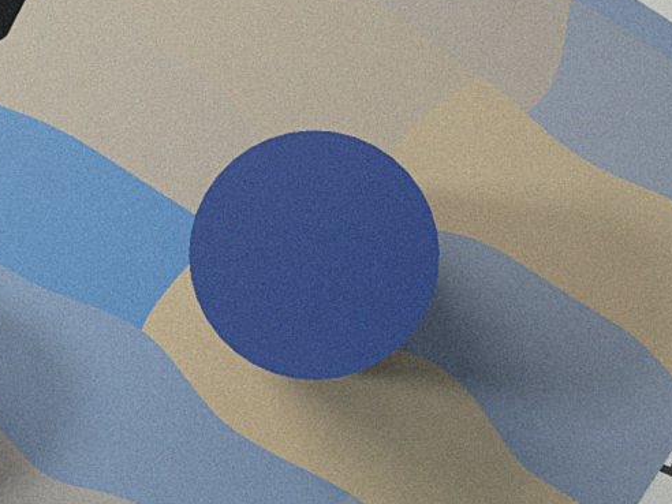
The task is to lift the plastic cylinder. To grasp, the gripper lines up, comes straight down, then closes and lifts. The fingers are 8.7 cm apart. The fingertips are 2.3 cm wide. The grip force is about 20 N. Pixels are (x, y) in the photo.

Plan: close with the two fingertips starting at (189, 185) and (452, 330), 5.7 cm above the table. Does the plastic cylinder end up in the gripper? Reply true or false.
true
